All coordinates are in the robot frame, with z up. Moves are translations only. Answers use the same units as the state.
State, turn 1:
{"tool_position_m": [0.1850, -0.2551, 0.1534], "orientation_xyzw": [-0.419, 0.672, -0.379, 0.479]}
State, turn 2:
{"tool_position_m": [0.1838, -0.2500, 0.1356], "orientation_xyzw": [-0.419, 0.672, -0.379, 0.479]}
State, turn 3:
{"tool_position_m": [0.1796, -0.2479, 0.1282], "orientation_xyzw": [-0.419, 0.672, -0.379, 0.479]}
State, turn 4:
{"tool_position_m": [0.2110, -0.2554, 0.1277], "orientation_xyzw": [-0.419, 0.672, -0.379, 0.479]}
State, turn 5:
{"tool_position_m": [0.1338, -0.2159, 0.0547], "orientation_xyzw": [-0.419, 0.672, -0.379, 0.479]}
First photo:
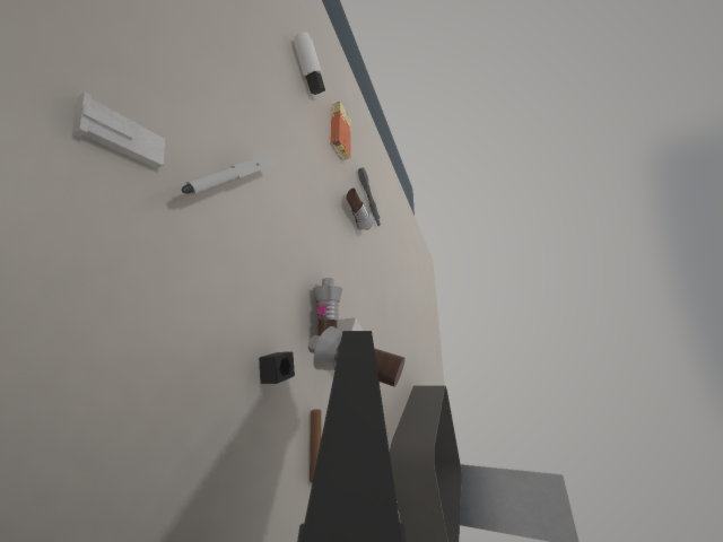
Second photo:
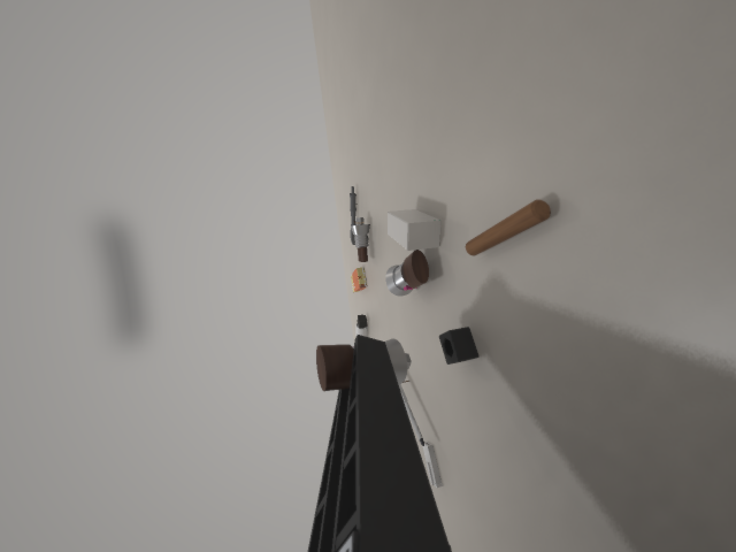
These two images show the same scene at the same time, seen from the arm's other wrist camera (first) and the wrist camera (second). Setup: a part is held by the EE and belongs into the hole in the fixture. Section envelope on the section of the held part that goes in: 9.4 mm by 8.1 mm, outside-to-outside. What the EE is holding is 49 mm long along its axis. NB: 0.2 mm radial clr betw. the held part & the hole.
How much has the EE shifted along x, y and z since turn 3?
[-0.0458, 0.0320, -0.0735]

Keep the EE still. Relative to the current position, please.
[0.0000, 0.0000, 0.0000]
